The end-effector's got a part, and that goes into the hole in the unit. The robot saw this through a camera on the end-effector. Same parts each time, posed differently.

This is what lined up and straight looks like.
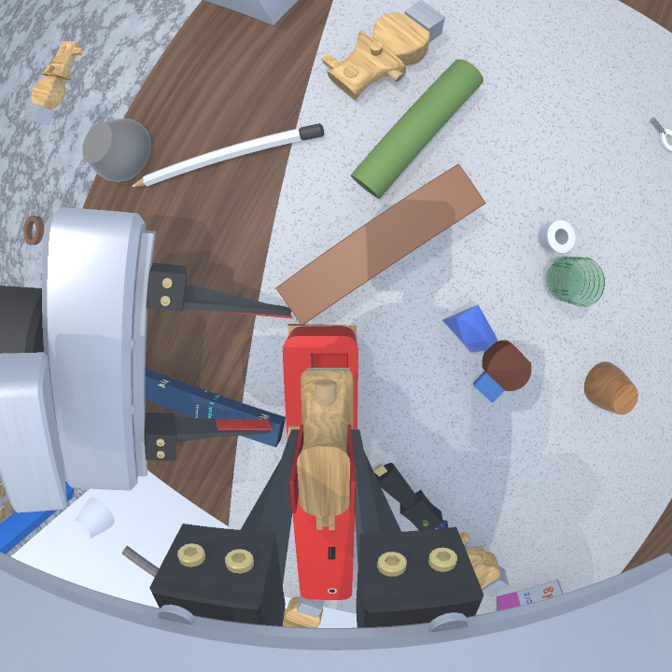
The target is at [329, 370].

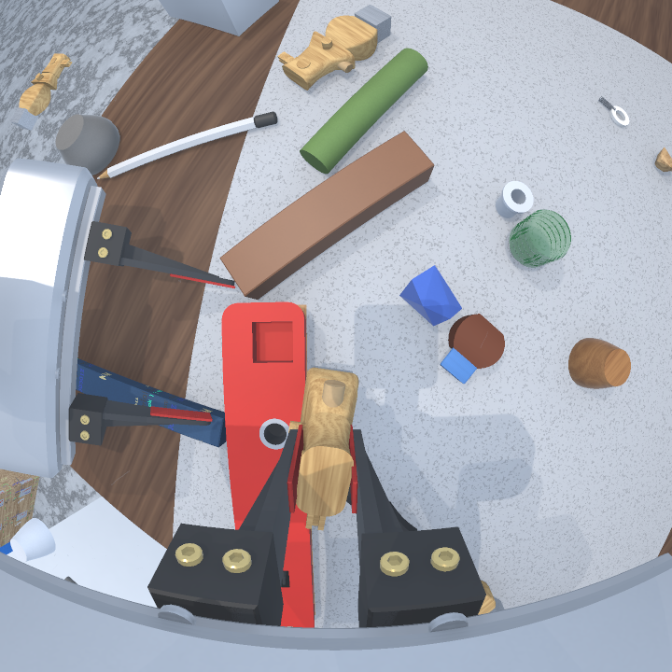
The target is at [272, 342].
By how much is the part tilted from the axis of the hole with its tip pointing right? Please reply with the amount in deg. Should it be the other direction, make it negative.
+2.9

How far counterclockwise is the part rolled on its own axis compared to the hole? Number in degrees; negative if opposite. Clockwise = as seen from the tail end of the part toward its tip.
-9.0

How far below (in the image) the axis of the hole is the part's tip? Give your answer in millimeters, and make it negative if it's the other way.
+19
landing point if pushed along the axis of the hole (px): [328, 385]

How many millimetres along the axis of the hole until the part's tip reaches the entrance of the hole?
Can't tell exactly when looking along the axis: roughly 0 to 7 mm. A side view would settle it.

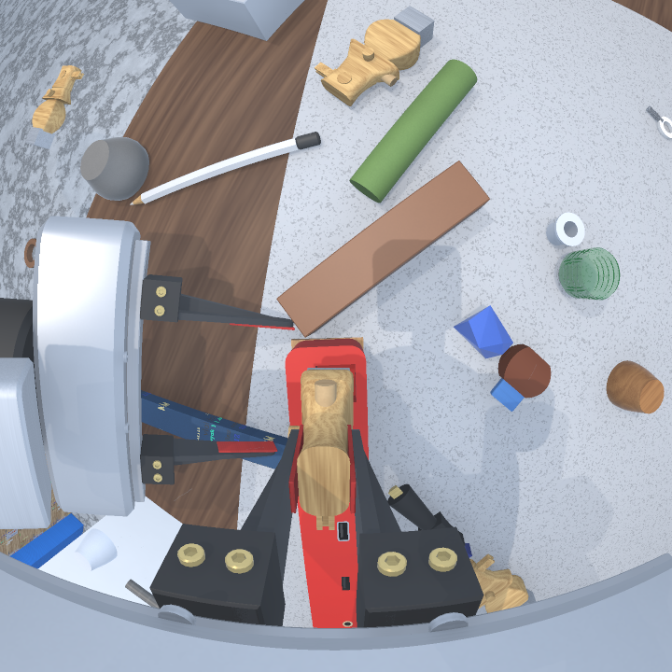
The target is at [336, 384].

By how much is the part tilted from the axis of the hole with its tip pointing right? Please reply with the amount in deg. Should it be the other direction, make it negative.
-1.2

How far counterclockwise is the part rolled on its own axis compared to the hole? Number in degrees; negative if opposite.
-2.5

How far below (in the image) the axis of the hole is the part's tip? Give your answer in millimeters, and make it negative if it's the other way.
-1
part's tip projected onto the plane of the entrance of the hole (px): [329, 381]

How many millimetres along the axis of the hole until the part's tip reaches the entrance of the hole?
Can't tell exactly when looking along the axis: roughly 0 to 13 mm. A side view would settle it.

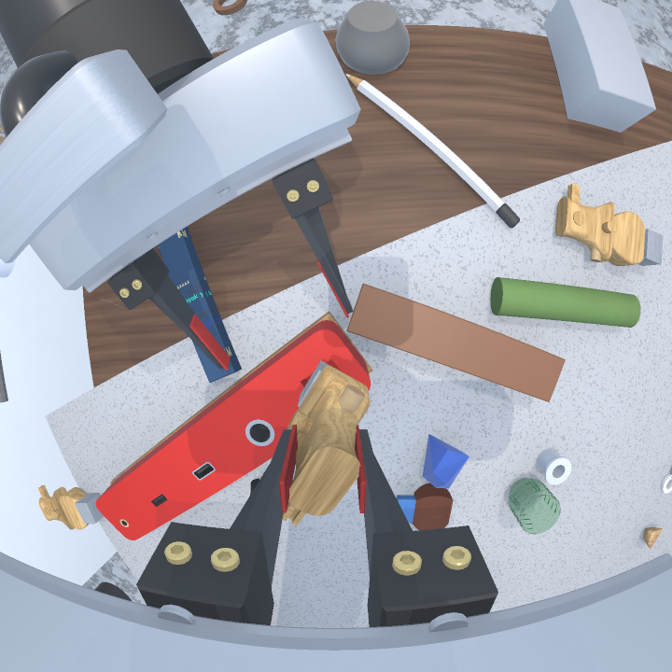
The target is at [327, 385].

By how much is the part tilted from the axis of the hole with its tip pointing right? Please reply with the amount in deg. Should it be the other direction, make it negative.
-0.6

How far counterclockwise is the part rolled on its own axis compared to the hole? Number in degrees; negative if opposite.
+22.4

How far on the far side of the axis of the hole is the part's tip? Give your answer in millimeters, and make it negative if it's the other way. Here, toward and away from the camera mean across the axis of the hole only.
-2
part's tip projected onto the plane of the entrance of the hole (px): [328, 381]
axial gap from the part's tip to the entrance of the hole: 8 mm

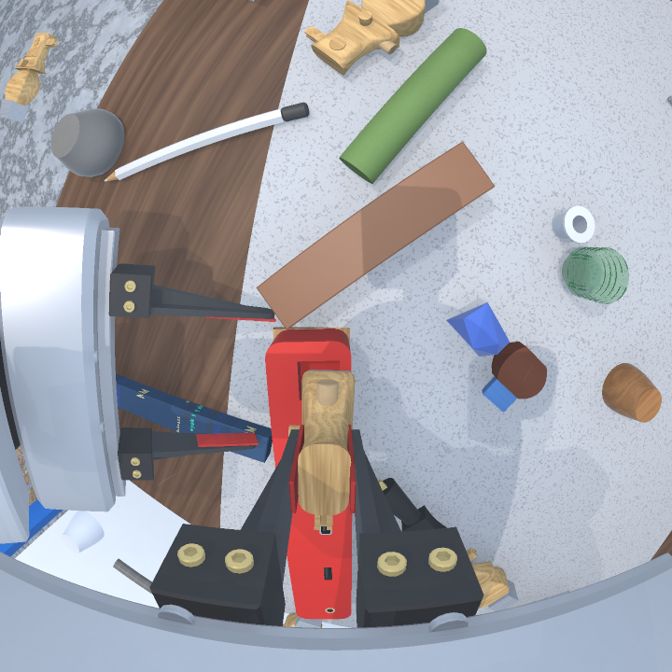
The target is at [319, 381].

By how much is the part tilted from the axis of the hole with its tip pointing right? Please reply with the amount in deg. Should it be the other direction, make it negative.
+0.2

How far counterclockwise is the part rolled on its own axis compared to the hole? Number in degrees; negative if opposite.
-3.0

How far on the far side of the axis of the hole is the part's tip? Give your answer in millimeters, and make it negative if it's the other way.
+3
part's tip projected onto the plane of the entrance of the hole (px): [329, 388]
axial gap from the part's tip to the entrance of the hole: 0 mm
